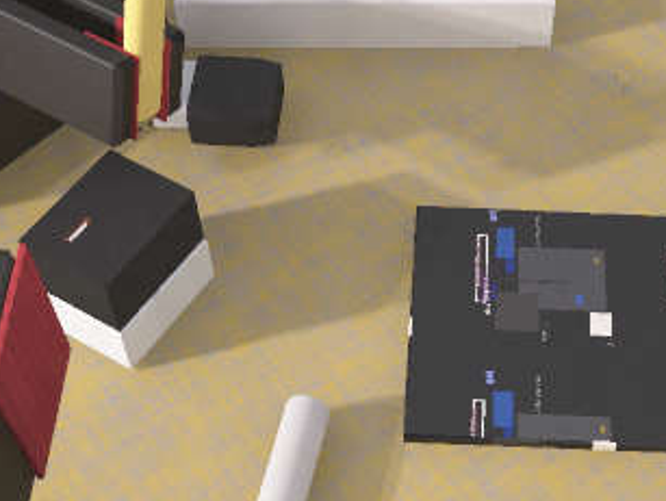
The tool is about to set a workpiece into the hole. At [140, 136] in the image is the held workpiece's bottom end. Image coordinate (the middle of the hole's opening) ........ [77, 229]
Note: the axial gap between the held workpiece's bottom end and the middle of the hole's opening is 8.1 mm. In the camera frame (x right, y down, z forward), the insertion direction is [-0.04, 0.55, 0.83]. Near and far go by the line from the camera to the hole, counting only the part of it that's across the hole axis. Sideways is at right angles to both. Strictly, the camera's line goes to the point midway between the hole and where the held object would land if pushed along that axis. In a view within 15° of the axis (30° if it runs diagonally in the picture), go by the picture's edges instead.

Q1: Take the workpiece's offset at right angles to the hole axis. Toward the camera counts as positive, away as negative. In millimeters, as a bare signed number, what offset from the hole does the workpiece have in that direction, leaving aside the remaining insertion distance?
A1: -16.8
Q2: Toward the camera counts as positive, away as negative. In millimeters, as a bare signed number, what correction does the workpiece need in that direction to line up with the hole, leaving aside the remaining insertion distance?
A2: 16.8
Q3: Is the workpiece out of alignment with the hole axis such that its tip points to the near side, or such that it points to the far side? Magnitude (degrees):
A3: 11.8° to the near side
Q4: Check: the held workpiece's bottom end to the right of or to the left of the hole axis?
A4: Right
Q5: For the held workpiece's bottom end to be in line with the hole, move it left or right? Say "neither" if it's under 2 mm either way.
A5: Left
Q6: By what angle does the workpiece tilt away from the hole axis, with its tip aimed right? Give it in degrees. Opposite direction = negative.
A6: -13.8
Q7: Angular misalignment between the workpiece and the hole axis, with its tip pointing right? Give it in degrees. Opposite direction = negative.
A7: -13.8
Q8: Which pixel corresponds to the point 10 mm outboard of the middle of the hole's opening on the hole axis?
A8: [68, 202]
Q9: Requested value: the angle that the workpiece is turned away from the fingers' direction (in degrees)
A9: 90.0
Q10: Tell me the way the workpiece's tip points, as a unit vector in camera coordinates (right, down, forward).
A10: [-0.19, 0.74, 0.64]
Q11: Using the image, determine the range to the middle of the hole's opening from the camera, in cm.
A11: 33.3 cm
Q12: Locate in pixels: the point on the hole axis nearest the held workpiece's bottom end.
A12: [69, 208]
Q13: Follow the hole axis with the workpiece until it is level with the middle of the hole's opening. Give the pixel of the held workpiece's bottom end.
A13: [145, 158]
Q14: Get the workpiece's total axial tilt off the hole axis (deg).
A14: 18.1
